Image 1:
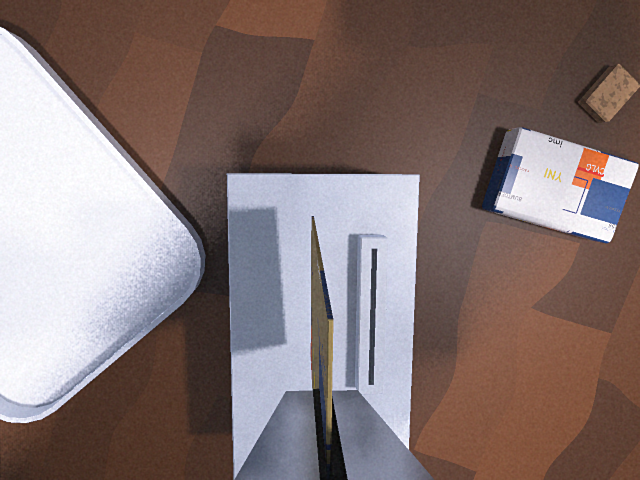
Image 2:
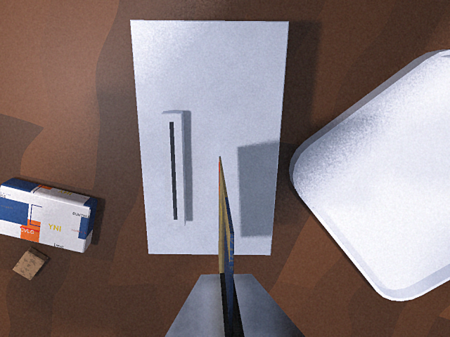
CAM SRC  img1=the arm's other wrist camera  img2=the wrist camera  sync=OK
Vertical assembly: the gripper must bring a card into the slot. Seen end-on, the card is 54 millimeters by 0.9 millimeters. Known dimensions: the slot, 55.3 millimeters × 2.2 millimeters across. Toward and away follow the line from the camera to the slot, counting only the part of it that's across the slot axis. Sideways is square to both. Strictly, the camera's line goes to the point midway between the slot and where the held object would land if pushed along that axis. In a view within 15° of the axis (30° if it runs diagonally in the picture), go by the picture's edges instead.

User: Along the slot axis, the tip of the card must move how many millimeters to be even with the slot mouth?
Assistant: 11.4 mm
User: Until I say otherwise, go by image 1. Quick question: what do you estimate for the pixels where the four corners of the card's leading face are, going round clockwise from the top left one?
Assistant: (311, 220), (313, 219), (313, 355), (310, 355)
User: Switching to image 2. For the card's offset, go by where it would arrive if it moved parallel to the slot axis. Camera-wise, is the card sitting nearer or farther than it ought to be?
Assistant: farther
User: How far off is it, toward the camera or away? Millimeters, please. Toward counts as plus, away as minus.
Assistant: -9.9 mm
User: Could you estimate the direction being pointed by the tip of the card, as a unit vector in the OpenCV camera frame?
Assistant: [-0.02, -0.24, 0.97]
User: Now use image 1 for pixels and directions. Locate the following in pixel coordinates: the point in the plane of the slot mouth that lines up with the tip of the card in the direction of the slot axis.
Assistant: (310, 282)
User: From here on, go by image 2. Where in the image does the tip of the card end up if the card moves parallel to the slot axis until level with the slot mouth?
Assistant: (219, 198)
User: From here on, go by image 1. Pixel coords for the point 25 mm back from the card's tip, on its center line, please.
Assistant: (314, 319)
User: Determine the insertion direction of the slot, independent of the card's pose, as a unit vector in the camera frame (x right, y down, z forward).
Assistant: [-0.05, -0.14, 0.99]
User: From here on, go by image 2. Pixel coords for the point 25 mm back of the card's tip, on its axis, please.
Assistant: (221, 228)
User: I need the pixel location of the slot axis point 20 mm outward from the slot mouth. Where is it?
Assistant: (167, 188)
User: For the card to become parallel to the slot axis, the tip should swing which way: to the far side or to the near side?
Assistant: near side
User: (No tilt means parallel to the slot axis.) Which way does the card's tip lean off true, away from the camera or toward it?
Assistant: Away
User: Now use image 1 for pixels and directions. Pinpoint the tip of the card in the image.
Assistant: (312, 290)
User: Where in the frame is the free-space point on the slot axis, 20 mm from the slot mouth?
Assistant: (384, 336)
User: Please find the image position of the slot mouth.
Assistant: (372, 318)
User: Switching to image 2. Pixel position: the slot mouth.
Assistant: (173, 173)
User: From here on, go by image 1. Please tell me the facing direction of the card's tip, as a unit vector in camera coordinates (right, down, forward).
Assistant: [-0.02, -0.24, 0.97]
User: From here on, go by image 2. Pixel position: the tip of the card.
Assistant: (219, 208)
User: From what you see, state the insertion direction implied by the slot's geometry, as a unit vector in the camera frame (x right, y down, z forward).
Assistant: [0.00, -0.33, 0.94]
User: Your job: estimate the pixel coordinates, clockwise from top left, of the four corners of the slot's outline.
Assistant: (169, 122), (173, 122), (177, 219), (173, 219)
